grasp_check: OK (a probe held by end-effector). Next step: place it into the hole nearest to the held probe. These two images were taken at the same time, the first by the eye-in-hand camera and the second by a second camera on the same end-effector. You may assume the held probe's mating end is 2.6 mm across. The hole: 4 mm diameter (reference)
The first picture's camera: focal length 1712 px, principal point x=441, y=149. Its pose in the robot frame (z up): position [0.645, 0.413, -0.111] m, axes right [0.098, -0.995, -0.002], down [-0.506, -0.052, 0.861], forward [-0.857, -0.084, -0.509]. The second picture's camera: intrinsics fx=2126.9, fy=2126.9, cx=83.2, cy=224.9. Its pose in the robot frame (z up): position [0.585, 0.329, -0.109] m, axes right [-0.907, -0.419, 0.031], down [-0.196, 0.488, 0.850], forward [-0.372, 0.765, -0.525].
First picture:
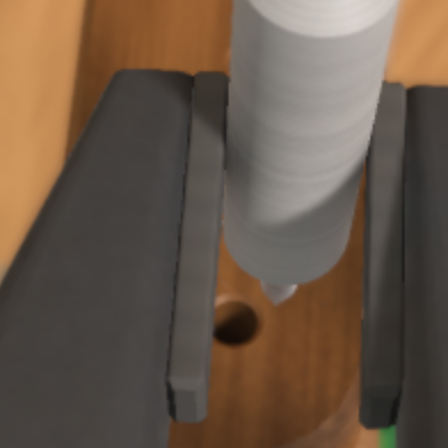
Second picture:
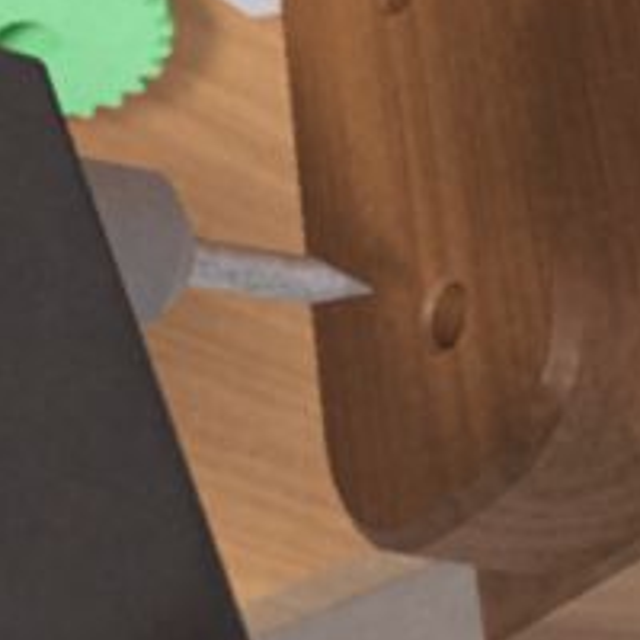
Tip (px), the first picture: x=275, y=302
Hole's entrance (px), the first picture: x=233, y=320
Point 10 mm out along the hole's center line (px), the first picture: x=232, y=264
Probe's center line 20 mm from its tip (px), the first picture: x=290, y=192
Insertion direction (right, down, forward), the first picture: [-0.10, 0.51, 0.86]
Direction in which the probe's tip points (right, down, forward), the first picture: [-0.13, 0.44, 0.89]
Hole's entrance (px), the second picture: x=443, y=314
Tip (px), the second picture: x=369, y=290
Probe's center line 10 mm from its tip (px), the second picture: x=214, y=264
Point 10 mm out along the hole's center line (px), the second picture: x=294, y=282
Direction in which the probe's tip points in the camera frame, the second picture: [0.89, 0.15, 0.44]
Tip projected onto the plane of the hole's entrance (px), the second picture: x=480, y=313
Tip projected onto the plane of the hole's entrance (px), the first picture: x=274, y=342
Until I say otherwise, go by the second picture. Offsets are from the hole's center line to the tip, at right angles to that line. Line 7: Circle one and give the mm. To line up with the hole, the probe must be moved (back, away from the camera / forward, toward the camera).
Back, away from the camera, 4 mm
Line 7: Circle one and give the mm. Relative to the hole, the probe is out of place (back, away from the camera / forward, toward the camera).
Forward, toward the camera, 4 mm
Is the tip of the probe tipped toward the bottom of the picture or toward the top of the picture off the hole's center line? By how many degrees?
Up, 2.3°
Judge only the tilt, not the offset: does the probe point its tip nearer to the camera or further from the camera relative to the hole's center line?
Further
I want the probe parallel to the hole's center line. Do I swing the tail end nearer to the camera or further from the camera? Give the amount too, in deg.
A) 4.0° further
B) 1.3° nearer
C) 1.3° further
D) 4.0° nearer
A
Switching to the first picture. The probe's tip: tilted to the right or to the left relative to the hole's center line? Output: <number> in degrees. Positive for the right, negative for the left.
-1.9
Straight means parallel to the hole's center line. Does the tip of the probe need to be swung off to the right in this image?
Yes.
